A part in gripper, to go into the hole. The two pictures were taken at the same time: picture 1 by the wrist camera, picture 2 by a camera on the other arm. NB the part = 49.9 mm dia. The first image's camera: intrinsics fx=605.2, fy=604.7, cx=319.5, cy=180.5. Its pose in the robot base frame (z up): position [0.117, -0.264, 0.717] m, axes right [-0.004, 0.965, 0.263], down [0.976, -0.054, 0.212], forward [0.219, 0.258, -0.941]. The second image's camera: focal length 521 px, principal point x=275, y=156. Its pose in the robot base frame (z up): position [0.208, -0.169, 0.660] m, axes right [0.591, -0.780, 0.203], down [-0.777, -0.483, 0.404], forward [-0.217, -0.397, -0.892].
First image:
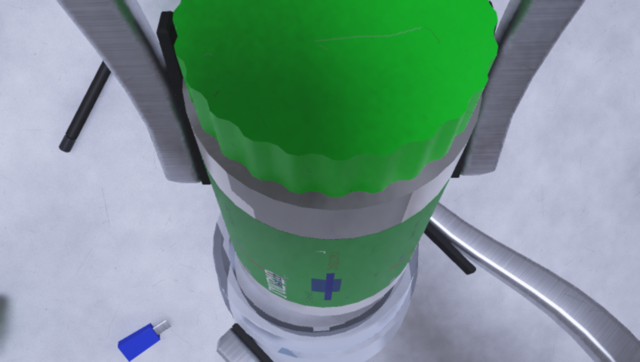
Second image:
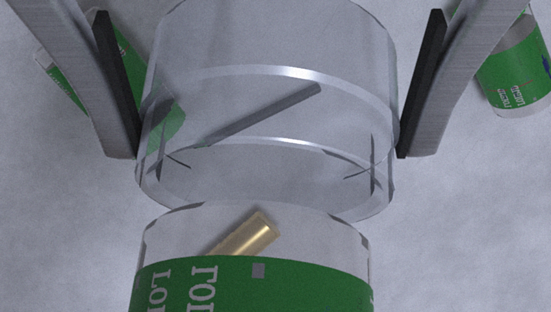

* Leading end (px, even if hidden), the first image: x=323, y=227
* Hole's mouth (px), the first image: x=315, y=238
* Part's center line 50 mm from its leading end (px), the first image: x=328, y=139
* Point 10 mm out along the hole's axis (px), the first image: x=314, y=224
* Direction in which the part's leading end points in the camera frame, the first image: [-0.02, 0.42, 0.91]
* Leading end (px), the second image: x=257, y=240
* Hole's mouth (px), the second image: x=264, y=194
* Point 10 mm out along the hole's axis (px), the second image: x=261, y=235
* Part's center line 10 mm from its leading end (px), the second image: x=254, y=285
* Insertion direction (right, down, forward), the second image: [0.06, -0.91, 0.41]
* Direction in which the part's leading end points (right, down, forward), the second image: [0.05, -0.88, 0.47]
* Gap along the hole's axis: 12.2 mm
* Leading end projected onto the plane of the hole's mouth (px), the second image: x=261, y=189
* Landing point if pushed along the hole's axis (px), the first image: x=324, y=244
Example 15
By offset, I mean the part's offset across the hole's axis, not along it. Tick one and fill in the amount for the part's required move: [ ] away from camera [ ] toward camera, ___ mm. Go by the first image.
Away from camera, 2.1 mm
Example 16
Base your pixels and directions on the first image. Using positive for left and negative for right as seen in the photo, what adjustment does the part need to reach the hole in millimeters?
+2.6 mm
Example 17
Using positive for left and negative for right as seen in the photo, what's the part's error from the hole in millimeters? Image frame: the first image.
-2.6 mm
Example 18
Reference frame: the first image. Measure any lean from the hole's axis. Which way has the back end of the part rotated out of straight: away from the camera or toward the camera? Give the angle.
Toward the camera, 3.3°
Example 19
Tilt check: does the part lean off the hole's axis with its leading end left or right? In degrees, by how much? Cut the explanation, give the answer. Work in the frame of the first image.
Left, 2.3 degrees
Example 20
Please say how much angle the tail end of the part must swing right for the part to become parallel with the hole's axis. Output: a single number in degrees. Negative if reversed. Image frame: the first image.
-2.3
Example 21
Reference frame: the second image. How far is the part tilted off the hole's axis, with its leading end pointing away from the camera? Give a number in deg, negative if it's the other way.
4.0
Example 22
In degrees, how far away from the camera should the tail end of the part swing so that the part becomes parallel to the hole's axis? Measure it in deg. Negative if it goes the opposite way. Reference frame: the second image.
4.0
